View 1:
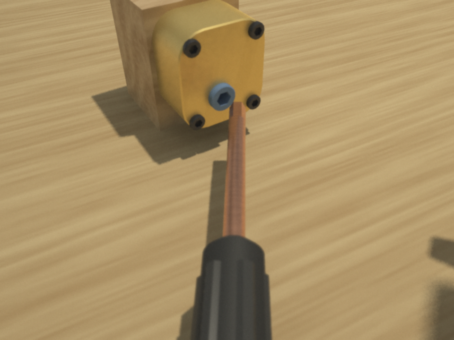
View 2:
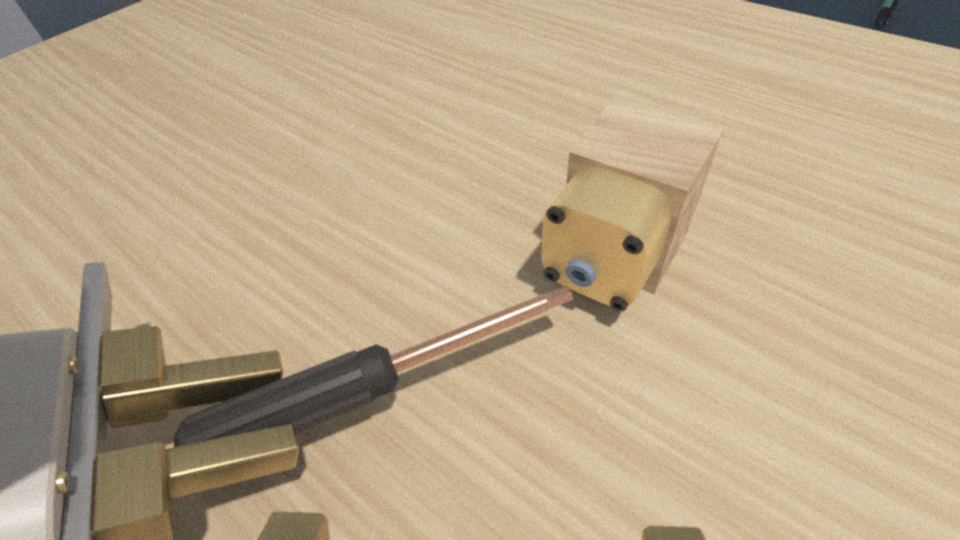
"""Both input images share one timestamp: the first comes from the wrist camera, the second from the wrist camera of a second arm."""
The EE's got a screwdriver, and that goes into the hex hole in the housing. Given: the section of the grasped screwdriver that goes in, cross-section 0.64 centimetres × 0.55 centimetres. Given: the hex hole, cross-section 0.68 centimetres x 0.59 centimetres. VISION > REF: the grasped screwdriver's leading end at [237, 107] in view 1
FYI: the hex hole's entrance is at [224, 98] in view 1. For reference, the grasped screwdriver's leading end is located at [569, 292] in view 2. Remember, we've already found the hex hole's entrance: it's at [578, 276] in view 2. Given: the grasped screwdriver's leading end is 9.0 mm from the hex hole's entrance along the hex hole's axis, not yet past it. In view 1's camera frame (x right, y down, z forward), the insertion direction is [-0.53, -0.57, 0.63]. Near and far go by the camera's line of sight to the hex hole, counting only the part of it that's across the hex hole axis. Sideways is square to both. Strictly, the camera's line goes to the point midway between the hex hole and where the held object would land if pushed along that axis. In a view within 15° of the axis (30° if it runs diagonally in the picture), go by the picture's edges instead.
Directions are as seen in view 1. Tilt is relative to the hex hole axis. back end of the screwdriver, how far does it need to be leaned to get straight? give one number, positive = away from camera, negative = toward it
+22°

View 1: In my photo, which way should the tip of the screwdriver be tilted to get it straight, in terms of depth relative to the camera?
Toward the camera

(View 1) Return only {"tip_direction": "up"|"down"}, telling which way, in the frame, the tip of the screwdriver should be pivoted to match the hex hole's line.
{"tip_direction": "down"}

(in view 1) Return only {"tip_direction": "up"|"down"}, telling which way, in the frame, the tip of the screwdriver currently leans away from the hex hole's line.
{"tip_direction": "up"}

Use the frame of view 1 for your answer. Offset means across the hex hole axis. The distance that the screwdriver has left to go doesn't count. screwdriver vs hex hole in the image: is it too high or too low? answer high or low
high

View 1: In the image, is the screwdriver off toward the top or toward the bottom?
Top
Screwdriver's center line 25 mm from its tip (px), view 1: [236, 148]
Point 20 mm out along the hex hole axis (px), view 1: [251, 123]
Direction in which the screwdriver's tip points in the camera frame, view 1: [0.03, -0.69, 0.73]
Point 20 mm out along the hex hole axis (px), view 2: [553, 314]
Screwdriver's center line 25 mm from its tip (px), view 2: [506, 318]
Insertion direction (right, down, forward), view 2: [0.54, -0.67, 0.51]
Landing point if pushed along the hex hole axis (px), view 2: [580, 275]
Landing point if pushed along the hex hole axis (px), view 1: [225, 96]
